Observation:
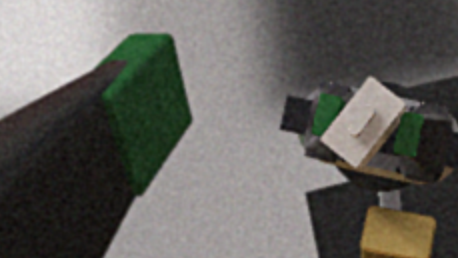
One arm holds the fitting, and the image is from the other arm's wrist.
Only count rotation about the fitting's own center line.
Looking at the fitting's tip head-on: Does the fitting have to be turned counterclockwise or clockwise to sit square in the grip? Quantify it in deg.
Counterclockwise, 26°

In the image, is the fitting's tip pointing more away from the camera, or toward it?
Toward

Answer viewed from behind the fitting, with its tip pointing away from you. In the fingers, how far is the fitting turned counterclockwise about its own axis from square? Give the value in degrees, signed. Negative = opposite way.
26

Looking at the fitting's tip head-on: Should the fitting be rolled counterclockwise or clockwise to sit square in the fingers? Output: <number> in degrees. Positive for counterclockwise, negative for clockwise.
26
